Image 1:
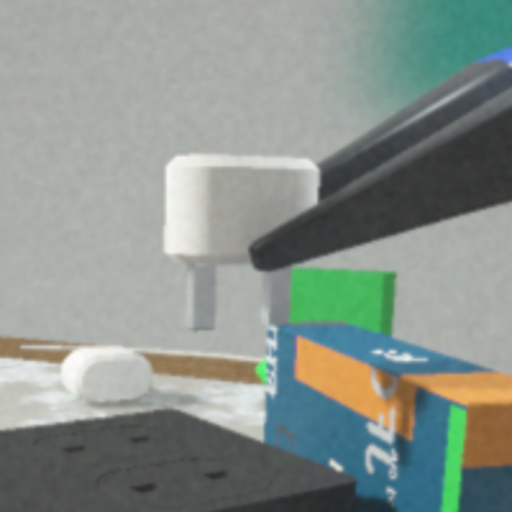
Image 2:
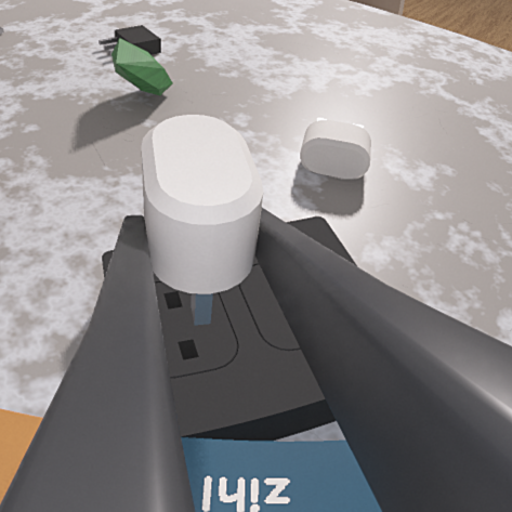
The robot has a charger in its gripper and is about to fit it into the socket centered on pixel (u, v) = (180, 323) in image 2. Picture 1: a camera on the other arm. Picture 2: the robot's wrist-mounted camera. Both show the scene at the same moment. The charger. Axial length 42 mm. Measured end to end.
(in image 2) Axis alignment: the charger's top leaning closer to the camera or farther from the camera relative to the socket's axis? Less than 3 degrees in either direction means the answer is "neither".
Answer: neither
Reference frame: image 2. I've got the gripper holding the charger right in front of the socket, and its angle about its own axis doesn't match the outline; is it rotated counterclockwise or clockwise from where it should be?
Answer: It's rotated 7° clockwise from where it should be.
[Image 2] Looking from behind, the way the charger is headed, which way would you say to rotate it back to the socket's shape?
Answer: Counterclockwise.
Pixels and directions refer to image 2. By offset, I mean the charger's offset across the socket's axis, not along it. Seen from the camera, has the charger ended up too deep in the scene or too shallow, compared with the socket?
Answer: Too shallow
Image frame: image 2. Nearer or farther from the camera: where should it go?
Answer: farther
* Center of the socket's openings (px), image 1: (184, 481)
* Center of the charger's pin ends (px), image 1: (238, 327)
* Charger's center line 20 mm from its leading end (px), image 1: (240, 248)
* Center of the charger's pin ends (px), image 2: (194, 283)
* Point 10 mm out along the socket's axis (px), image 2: (180, 306)
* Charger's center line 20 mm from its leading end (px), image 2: (196, 229)
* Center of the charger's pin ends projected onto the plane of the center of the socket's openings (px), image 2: (191, 361)
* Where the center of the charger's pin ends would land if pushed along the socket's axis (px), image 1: (234, 472)
